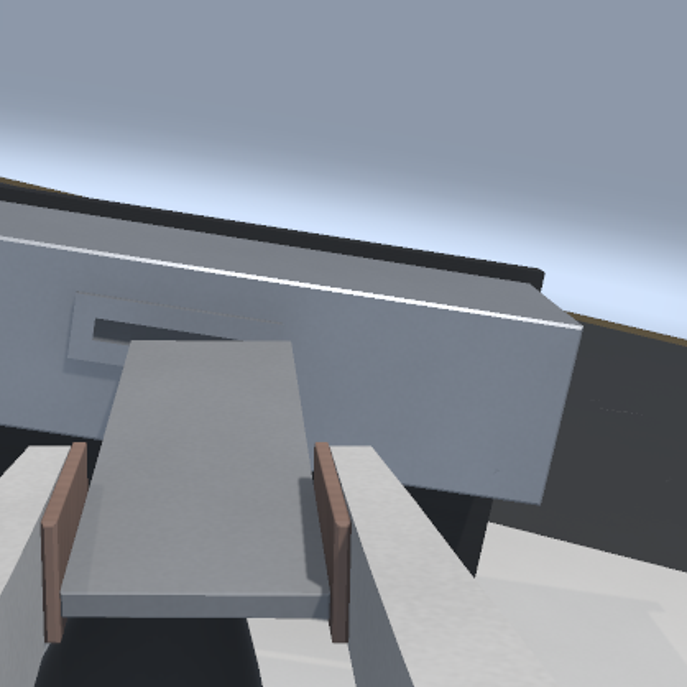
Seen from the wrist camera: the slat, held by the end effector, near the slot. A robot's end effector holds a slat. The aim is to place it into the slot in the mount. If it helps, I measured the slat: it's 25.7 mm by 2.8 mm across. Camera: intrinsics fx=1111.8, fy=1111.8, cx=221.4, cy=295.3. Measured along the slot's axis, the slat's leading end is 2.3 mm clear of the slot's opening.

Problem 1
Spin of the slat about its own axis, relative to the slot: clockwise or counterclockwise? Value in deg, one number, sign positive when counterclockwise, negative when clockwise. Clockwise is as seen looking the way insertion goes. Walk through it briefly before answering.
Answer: Across its tip, its midline runs from (131, 348) to (290, 348)
Matched to the slot, that would run from (132, 336) to (289, 360)
So it's rolled about 9° counterclockwise
Final answer: 9

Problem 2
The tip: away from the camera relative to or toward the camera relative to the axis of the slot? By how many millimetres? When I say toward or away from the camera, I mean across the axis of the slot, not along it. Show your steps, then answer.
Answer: Tip at (211, 348), slot at (174, 341)
Gap along the axis ≈ 2.3 mm
Pushed straight in, it lands at (211, 344)
Its miss has a component of 0.3 px away from the camera
Scale that way ≈ 5.91 px/mm
Offset = 0.3 / 5.91 = 0.1 mm
Final answer: away, 0.1 mm

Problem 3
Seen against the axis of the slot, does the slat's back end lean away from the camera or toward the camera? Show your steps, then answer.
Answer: Tip at (211, 348)
50 mm back along its center line: (202, 484)
If it were straight, that would be at (208, 464)
The difference has a component of 20.8 px away from the camera
At about 7.96 px/mm, that's 20.8 / 7.96 = 2.6 mm
Its back end leans asin(2.6 / 50) = 3° that way, so its tip points toward the camera
Final answer: away

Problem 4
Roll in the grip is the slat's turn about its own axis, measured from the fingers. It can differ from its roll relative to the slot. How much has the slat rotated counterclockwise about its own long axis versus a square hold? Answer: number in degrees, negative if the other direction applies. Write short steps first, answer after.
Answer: Across its tip, its midline runs from (131, 348) to (290, 348)
Square in the fingers, that would run from (131, 348) to (290, 348)
So it's rolled about 0°
Final answer: 0

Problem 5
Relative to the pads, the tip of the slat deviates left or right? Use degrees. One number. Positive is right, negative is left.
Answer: 1

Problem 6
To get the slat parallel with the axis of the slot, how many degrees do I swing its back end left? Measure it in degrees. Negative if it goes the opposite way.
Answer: -1
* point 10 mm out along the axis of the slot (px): (172, 358)
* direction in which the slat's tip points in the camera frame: [0.01, -0.28, 0.96]
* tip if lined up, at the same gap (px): (174, 345)
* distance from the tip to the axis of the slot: 5.9 mm
